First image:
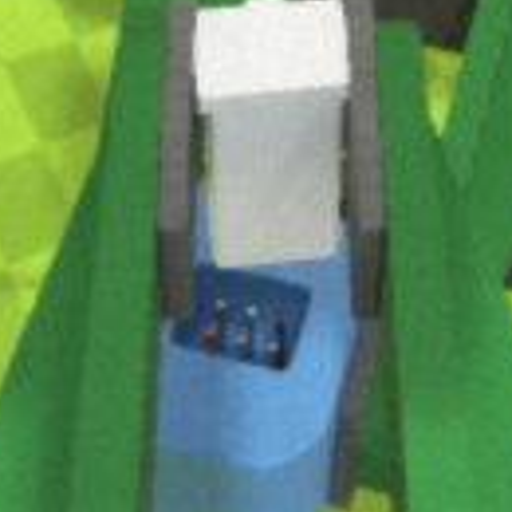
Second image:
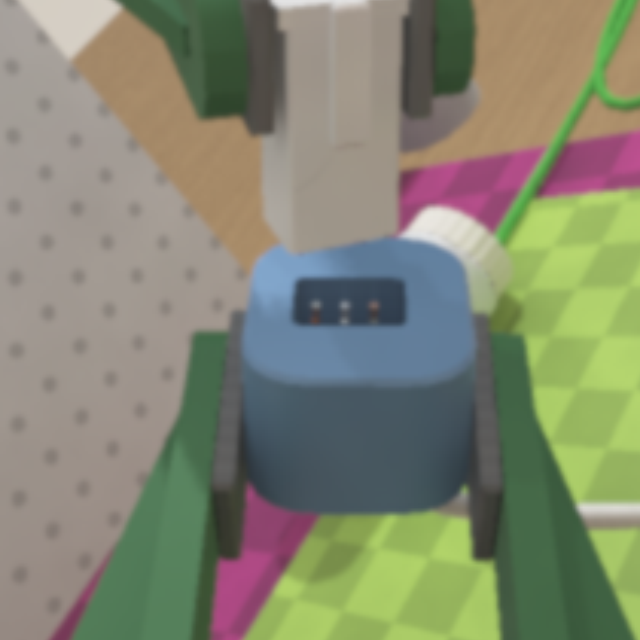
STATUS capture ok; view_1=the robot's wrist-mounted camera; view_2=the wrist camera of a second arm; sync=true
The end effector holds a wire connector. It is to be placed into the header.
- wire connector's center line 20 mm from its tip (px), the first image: (271,81)

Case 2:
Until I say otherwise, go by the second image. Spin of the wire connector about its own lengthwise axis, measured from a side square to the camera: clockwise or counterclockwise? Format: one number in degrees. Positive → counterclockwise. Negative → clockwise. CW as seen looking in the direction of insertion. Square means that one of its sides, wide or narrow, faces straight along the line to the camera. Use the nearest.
21
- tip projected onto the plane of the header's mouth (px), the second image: (329,319)

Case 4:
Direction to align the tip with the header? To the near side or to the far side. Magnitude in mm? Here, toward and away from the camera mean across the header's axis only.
far side, 3.3 mm

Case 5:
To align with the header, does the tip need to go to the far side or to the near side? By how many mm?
far side, 3.3 mm
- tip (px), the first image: (271,223)
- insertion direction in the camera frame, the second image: [-0.02, 0.90, 0.44]
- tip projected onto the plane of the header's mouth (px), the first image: (271,289)
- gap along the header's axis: 10.6 mm
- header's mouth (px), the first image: (241,315)
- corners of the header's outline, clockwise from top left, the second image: (295,277), (405,278), (407,326), (290,325)
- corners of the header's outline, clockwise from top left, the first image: (197,259), (314,288), (289,374), (166,343)
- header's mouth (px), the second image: (349,301)
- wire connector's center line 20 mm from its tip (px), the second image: (329,31)

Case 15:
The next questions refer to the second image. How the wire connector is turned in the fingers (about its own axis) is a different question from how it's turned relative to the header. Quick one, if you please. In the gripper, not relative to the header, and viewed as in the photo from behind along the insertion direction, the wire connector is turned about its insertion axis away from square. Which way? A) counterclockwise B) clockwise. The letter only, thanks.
A

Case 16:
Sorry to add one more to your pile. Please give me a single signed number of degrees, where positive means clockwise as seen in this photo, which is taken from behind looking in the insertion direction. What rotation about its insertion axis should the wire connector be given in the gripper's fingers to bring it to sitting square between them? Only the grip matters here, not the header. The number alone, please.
7
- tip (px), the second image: (329,226)

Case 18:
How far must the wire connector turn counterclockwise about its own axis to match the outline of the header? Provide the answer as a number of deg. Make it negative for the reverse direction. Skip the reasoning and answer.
-23
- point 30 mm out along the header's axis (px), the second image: (351,25)
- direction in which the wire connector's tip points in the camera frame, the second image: [-0.02, 0.90, 0.44]

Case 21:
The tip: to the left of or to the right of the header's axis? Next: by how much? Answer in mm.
left, 2.0 mm

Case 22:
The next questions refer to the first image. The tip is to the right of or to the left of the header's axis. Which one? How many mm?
right, 2.8 mm

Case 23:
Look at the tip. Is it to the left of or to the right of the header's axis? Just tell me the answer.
right
